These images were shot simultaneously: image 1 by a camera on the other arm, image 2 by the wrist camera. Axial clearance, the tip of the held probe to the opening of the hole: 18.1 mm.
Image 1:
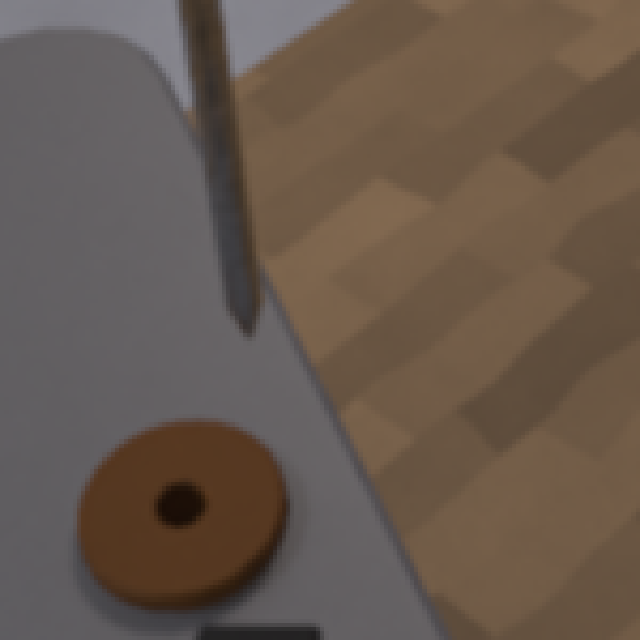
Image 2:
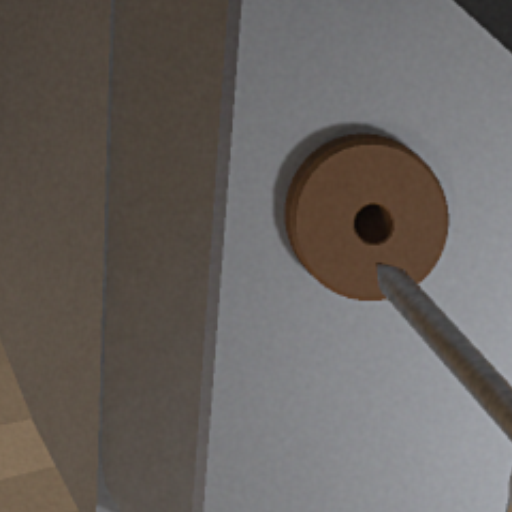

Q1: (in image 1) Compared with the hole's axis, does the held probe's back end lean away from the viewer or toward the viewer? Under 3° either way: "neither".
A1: neither
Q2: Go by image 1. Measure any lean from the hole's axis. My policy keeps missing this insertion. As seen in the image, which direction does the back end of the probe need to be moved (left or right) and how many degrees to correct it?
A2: Left, 2.0 degrees
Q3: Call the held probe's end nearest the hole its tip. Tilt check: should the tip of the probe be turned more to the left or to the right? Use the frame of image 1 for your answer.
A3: right
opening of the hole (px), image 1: (181, 504)
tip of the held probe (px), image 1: (249, 337)
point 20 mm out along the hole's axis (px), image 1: (137, 336)
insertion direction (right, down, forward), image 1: [0.04, 0.74, 0.67]
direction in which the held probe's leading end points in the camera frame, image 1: [0.01, 0.76, 0.65]
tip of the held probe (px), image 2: (378, 264)
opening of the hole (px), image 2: (374, 224)
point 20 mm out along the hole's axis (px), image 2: (462, 307)
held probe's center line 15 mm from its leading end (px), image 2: (446, 340)
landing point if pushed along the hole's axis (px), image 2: (302, 189)
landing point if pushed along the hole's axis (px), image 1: (281, 488)
